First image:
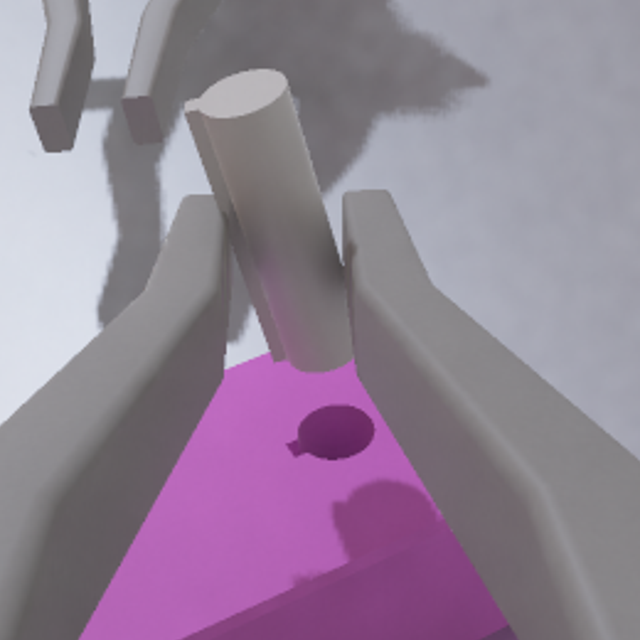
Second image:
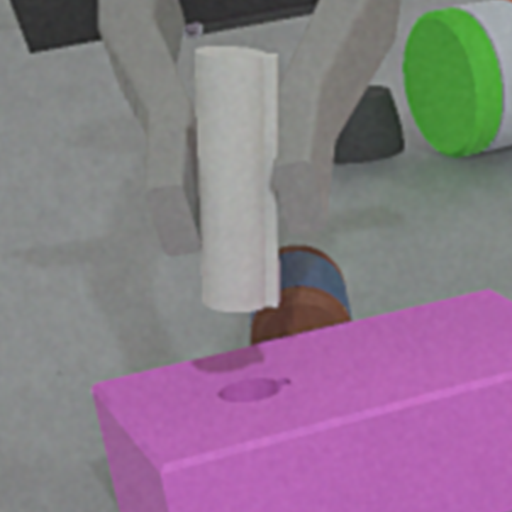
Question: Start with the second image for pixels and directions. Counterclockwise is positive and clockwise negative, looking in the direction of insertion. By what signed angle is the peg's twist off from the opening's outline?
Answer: -25°
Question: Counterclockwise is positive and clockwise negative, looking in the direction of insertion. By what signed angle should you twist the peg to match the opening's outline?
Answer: +25°
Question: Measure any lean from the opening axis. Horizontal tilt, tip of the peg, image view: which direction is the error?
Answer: Left
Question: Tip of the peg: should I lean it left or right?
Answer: Right.
